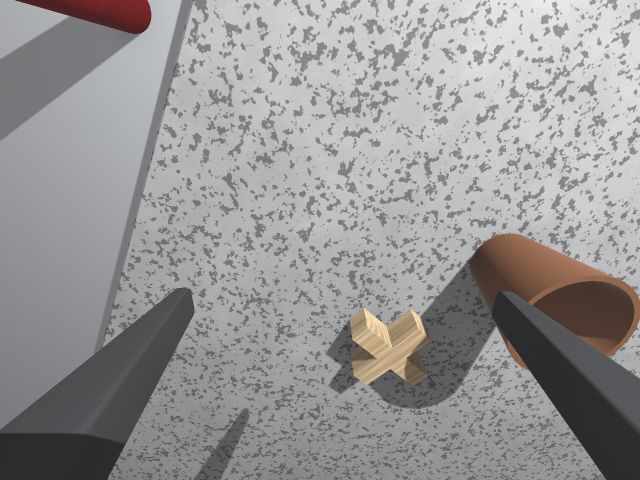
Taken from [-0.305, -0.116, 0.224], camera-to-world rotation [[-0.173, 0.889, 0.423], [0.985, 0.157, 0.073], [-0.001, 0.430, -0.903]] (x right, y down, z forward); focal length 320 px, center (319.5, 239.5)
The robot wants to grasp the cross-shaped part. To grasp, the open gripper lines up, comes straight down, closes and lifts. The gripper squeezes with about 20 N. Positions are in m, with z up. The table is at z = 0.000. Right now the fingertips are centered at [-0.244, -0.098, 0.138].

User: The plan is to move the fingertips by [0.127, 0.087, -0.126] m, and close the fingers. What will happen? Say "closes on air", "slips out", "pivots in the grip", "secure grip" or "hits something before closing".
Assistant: secure grip

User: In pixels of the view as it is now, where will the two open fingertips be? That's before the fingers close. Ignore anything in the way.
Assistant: [345, 345] and [458, 346]

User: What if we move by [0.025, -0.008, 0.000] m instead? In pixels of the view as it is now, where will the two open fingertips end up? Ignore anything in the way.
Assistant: [170, 353] and [445, 355]

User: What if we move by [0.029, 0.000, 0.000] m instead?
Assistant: [192, 364] and [462, 366]

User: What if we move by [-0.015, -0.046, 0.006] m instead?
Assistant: [19, 246] and [373, 249]

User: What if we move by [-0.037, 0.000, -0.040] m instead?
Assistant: [230, 161] and [482, 164]

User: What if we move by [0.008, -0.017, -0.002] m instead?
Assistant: [143, 308] and [436, 310]

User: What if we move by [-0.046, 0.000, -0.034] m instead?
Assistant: [228, 142] and [500, 145]

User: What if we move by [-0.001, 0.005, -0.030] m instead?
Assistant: [232, 256] and [472, 259]
